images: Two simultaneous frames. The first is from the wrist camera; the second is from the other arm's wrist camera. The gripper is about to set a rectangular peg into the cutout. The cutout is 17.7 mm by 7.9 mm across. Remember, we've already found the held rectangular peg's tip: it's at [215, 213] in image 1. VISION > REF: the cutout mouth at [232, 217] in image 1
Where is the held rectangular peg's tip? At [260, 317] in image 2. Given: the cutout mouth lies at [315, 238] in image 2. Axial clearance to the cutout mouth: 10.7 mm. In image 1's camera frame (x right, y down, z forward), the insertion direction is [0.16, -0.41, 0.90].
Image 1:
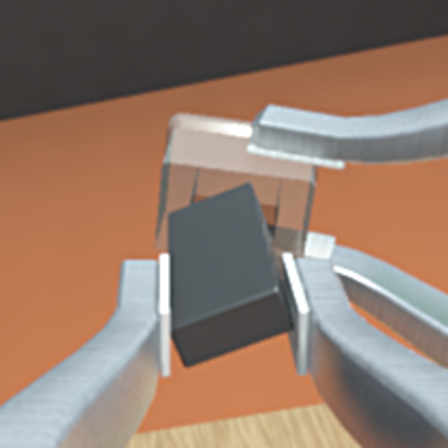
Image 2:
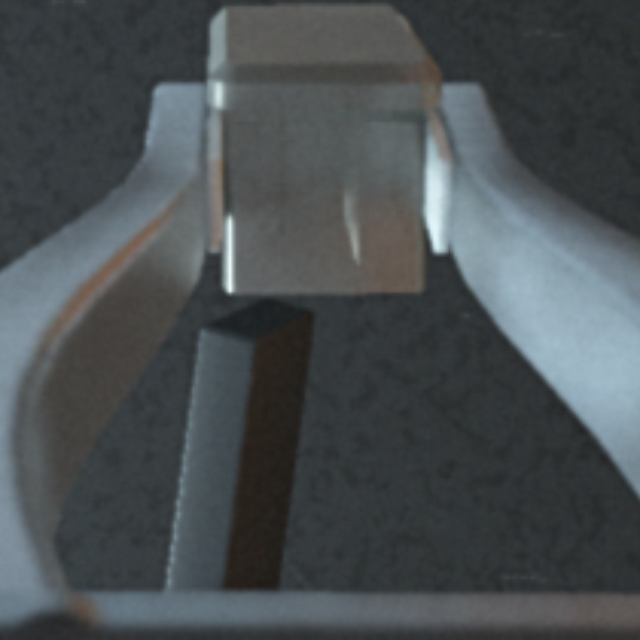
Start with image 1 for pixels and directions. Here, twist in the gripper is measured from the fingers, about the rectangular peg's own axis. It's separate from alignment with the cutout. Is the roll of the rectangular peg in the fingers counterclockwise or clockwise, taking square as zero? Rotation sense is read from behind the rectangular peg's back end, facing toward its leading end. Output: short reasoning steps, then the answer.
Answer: Across its leading end, its midline runs from [175, 228] to [254, 197]
Square in the fingers, that would run from [172, 213] to [257, 212]
So it's rolled about 22° counterclockwise
=> Counterclockwise

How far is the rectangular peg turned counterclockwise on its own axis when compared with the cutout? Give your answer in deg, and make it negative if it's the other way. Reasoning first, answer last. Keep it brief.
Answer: Across its leading end, its midline runs from [175, 228] to [254, 197]
Matched to the cutout, that would run from [172, 209] to [257, 216]
So it's rolled about 28° counterclockwise
=> 28

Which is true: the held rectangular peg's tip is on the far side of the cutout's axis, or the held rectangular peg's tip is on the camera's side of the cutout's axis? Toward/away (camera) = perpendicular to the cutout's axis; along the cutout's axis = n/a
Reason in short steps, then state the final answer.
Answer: Image 1: leading end at [215, 213], cutout at [232, 217]
Image 2: leading end at [260, 317], cutout at [315, 238]
Let g be the gap along the axis, d the offset away from image 1's camera, and s the offset to the right in image 1
s ≈ -3.5 mm
In image 1 it looks -0.3 mm out along the axis: 0.48 g + 0.88 d + 0.02 s = -0.3
In image 2 it looks 9.0 mm out along the axis: 0.93 g - 0.04 d + 0.35 s = 9.0
Solving: g = 10.7 mm, d = -6.1 mm
=> Camera's side

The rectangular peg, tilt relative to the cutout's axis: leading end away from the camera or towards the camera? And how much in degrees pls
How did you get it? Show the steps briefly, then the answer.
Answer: Leading end at [215, 213]
30 mm back along its center line: [224, 280]
If it were straight, that would be at [198, 300]
The difference has a component of 23.0 px towards the camera
At about 5.3 px/mm, that's 23.0 / 5.3 = 4.3 mm
Its back end leans asin(4.3 / 30) = 8° that way, so its leading end points away from the camera
=> Away, 8 degrees

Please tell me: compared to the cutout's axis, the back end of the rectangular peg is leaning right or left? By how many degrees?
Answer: Right, 7 degrees

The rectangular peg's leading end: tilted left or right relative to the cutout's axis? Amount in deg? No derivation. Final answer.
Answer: Left, 7 degrees
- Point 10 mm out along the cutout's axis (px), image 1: [229, 242]
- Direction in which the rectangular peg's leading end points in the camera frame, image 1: [0.03, -0.29, 0.96]
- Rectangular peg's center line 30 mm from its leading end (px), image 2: [226, 572]
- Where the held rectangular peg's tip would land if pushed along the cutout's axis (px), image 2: [260, 229]
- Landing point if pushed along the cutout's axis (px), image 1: [219, 188]
